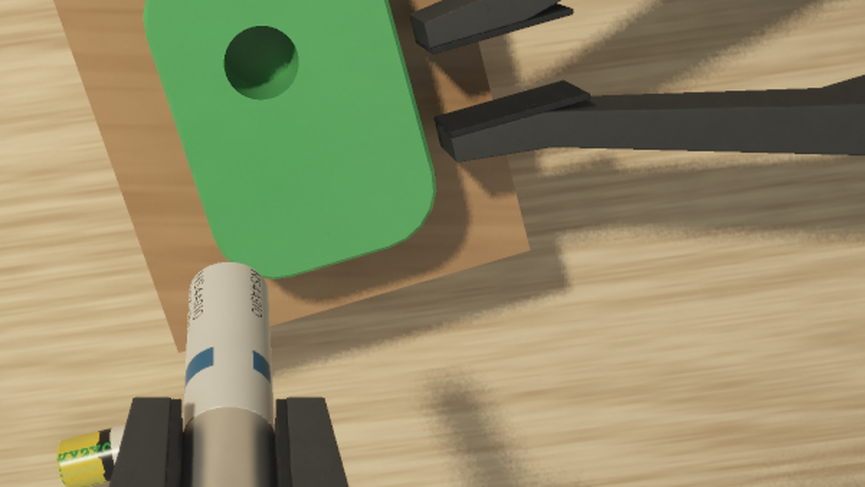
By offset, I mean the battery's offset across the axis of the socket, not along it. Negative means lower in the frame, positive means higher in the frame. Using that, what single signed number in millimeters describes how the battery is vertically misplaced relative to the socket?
-23.7 mm

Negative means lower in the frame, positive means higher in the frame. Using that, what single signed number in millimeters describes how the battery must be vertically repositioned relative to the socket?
+23.7 mm

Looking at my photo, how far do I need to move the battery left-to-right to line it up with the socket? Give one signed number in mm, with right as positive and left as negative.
+5.7 mm

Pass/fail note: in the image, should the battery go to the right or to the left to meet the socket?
To the right

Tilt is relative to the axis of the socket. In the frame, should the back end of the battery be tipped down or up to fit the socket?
up
